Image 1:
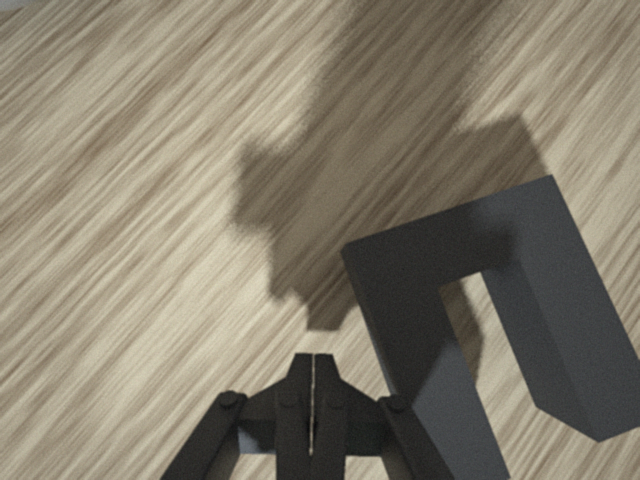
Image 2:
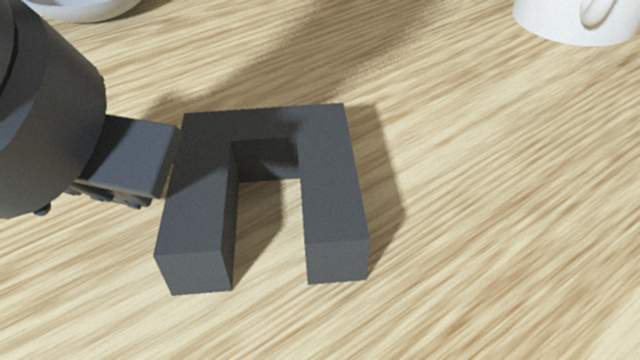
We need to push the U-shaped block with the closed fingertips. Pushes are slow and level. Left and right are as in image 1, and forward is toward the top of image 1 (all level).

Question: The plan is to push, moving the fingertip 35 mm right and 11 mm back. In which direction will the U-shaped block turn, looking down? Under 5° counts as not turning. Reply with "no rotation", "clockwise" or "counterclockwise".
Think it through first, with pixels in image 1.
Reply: The push goes from (313, 367) to (421, 402).
In image 1, it goes mostly right.
The center of mass is at (473, 309).
The push's line passes below the center of mass.
Pushing right, below the center of mass, turns it counterclockwise.
Answer: counterclockwise

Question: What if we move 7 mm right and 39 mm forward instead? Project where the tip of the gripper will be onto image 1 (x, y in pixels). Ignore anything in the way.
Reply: (334, 249)

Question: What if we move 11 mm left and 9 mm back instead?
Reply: (278, 398)

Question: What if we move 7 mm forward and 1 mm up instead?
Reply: (313, 344)
